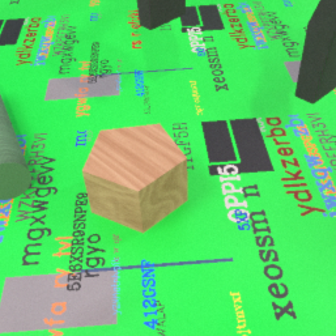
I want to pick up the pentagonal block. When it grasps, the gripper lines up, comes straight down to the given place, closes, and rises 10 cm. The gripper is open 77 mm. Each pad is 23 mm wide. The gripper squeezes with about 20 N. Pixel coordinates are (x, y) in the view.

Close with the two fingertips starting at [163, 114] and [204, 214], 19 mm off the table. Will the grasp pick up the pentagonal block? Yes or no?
Yes
